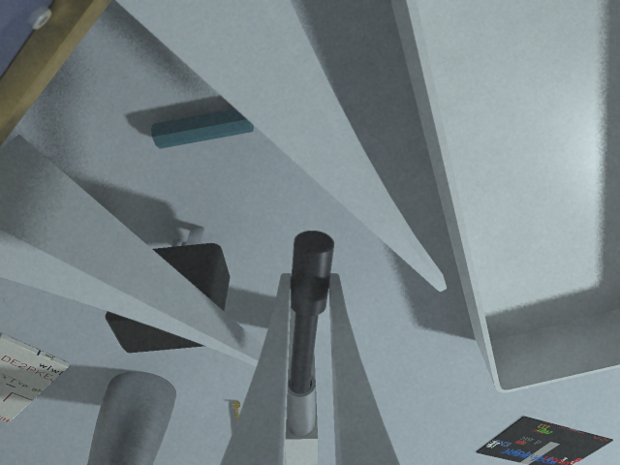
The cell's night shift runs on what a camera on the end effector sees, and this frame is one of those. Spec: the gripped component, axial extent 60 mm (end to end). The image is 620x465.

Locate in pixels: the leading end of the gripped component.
(299, 385)
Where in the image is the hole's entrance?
(300, 383)
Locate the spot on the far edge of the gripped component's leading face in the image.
(299, 376)
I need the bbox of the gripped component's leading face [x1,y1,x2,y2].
[289, 376, 309, 393]
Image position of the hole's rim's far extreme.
(300, 373)
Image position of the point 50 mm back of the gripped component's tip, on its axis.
(311, 270)
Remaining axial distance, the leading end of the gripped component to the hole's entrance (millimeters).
10.1 mm
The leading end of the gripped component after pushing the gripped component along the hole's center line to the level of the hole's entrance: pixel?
(300, 401)
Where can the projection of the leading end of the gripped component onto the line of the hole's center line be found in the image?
(299, 366)
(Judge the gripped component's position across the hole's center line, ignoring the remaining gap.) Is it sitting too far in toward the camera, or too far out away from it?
Too far in toward the camera
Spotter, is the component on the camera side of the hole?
Yes
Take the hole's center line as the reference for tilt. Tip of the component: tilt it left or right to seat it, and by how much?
Right by 5°
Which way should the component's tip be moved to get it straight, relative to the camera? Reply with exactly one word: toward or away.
away
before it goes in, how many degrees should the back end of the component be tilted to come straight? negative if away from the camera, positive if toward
+5°
